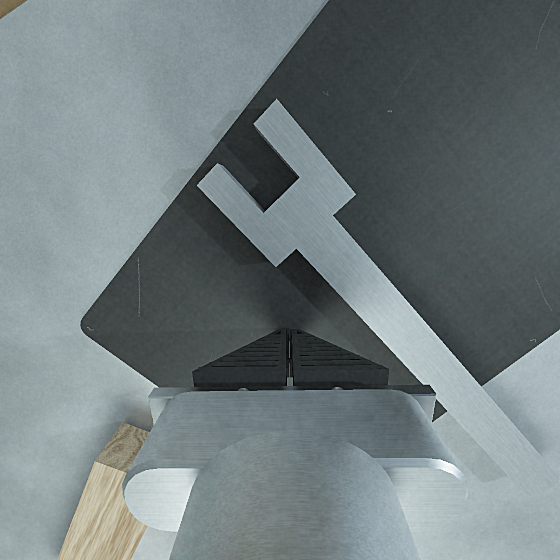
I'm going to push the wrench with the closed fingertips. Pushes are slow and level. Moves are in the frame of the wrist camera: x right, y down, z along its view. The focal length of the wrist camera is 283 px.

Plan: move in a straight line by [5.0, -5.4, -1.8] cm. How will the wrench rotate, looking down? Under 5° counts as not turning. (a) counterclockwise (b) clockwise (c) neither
b
